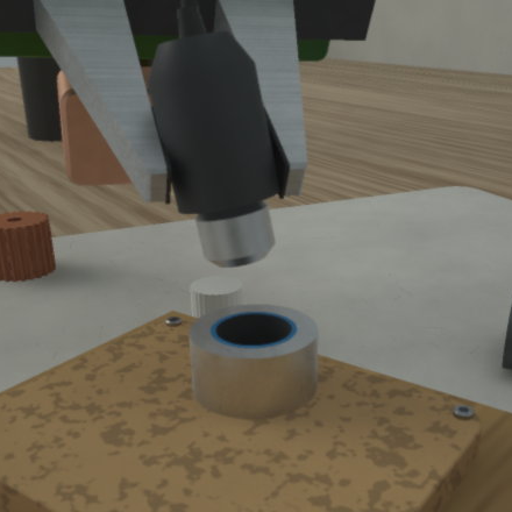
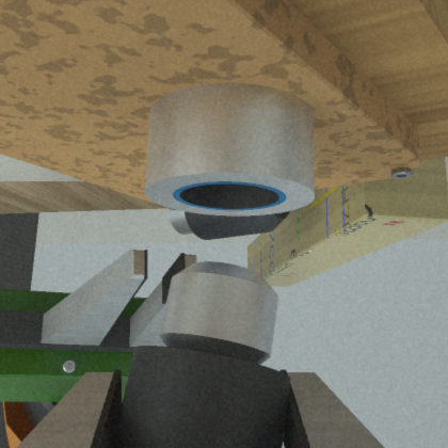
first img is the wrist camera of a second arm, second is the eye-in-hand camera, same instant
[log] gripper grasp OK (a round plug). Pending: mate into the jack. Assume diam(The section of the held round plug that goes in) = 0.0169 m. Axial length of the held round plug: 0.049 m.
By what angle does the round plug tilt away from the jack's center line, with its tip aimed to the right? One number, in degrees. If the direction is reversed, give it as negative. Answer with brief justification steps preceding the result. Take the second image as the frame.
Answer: Tip at (227, 273)
20 mm back along its center line: (204, 406)
If it were straight, that would be at (224, 408)
The difference has a component of 19.5 px to the left
At about 6.81 px/mm, that's 19.5 / 6.81 = 2.9 mm
Its rear end leans asin(2.9 / 20) = 8° that way, so its tip points to the right
So: 8
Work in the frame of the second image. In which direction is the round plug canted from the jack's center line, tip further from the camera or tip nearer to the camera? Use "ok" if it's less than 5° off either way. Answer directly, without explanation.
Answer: further
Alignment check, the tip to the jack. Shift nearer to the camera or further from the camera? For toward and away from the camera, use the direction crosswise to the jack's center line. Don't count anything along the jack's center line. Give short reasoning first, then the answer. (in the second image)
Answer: The second image: tip at (227, 273), jack at (229, 197)
The first image: tip at (242, 259), jack at (253, 329)
Let g be the gap along the axis, d the offset away from the second image's camera, and s the offset to the right in the second image
s ≈ 0.0 mm
In the second image it looks 12.1 mm out along the axis: 0.97 g + 0.25 d = 12.1
In the first image it looks 16.2 mm out along the axis: 0.91 g - 0.4 d + 0.13 s = 16.2
Solving: g = 14.4 mm, d = -7.6 mm
So: further
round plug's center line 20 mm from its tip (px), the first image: (223, 174)
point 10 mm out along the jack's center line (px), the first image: (252, 289)
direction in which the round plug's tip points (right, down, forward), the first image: [0.18, 0.93, 0.32]
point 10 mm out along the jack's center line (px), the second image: (227, 253)
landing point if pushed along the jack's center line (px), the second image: (229, 185)
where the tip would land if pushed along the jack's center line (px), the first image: (243, 316)
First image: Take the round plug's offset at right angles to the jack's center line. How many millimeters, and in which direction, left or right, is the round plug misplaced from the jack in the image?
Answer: 2.3 mm, left
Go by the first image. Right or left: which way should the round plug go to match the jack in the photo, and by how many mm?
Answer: Right, 2.3 mm
